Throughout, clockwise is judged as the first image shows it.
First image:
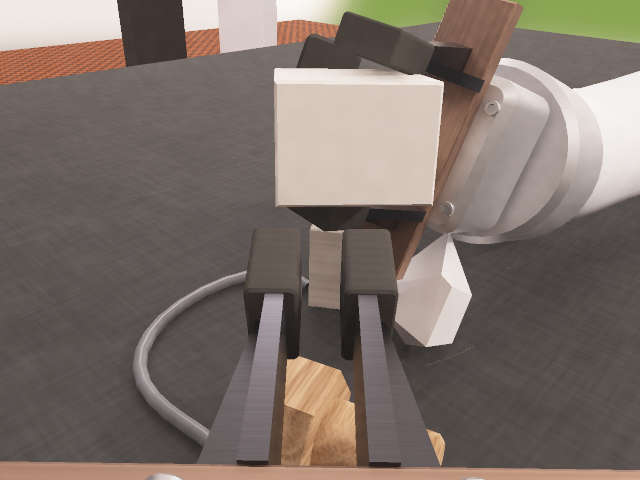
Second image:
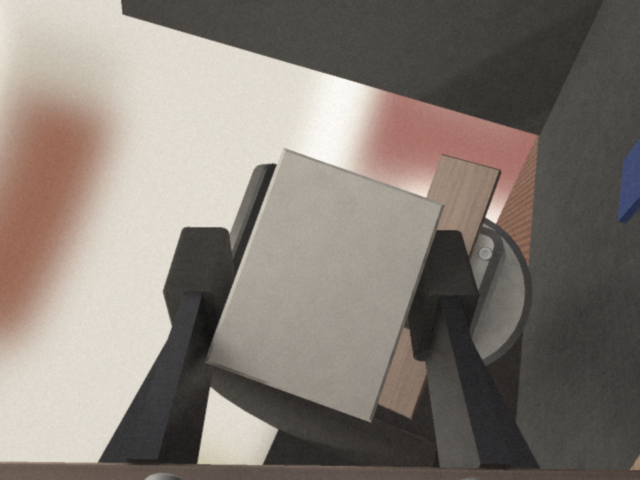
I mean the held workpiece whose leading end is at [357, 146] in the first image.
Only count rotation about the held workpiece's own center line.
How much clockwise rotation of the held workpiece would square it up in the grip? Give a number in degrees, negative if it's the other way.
19

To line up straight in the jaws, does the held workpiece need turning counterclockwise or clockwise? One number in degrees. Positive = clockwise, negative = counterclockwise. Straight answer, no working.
19
